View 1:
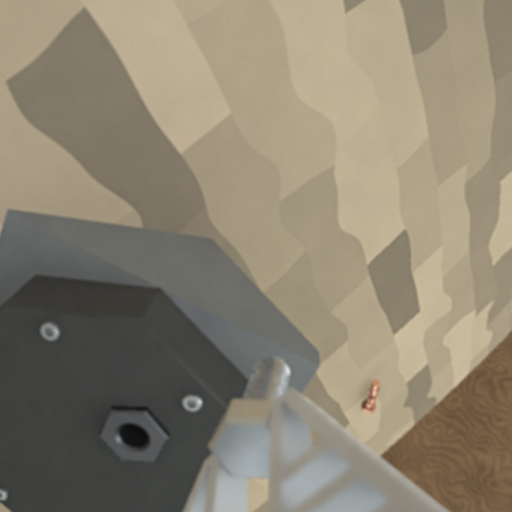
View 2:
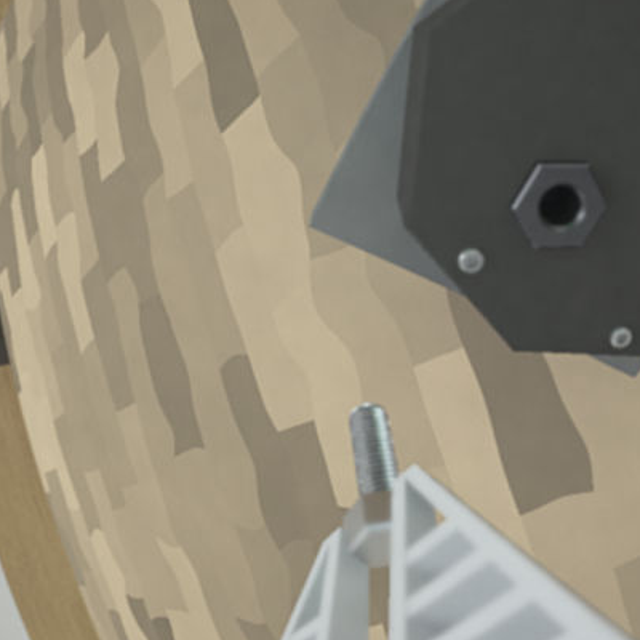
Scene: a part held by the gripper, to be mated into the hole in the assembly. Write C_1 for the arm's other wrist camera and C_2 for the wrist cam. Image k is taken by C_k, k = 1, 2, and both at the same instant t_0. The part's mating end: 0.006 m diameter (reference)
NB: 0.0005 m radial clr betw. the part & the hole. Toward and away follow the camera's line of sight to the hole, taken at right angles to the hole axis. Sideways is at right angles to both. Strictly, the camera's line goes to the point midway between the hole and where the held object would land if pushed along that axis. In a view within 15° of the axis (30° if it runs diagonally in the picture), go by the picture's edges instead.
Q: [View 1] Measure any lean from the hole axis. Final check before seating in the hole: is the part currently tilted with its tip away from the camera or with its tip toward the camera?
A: It is tilted with its tip 4° away from the camera.
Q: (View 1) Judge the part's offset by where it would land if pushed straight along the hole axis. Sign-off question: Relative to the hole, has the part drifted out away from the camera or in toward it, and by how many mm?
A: In toward the camera, 35.8 mm
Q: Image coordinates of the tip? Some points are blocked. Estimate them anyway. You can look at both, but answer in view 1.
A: [271, 372]
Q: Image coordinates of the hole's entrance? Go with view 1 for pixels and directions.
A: [132, 437]
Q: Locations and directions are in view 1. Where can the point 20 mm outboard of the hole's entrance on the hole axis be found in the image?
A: [106, 499]
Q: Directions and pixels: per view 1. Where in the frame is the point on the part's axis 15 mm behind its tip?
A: [258, 417]
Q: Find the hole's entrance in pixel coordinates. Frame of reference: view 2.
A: [562, 207]
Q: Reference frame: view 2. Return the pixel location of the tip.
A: [367, 416]
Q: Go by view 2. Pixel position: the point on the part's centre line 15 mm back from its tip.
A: [380, 493]
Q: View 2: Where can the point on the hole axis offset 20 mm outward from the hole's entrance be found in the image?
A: [611, 258]
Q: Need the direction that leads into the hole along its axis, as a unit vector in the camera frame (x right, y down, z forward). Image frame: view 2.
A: [-0.07, -0.54, 0.84]
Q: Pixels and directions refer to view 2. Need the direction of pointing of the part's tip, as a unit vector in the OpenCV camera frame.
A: [-0.15, -0.61, 0.78]
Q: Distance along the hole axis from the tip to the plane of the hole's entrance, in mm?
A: 14.7 mm
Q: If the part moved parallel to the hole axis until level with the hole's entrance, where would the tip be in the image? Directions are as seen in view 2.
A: [364, 363]
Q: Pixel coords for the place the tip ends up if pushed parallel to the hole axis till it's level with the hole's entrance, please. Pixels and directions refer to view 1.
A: [276, 331]
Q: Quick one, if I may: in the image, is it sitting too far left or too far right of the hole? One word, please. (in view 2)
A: left
